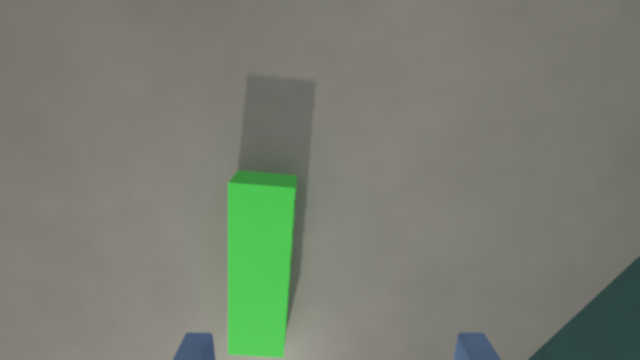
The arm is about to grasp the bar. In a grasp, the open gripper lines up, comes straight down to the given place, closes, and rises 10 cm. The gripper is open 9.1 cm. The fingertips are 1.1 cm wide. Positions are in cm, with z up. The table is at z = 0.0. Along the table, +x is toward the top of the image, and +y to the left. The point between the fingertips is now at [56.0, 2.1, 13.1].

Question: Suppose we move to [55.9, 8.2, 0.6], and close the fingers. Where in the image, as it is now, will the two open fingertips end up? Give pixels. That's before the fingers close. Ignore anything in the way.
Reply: [182, 213] and [305, 214]

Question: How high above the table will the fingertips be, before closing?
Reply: 0.6 cm

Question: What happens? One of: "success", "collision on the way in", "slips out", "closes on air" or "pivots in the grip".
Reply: success

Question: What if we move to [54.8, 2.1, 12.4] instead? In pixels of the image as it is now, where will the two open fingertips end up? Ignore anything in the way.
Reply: [222, 356] and [444, 355]
